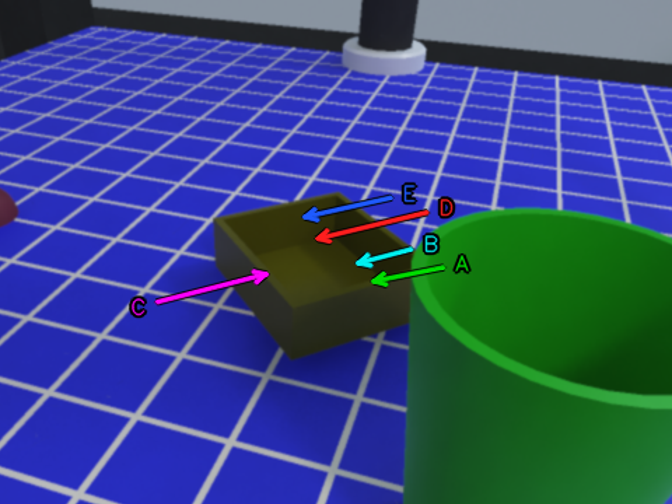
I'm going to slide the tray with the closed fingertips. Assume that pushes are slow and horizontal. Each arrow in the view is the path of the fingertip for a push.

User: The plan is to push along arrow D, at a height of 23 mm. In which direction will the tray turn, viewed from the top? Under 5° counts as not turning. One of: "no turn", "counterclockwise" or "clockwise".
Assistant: counterclockwise

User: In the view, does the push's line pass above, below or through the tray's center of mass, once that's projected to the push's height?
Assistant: Above it

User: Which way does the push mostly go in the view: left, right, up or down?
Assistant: left

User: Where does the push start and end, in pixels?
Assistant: From [426, 212] to [317, 238]
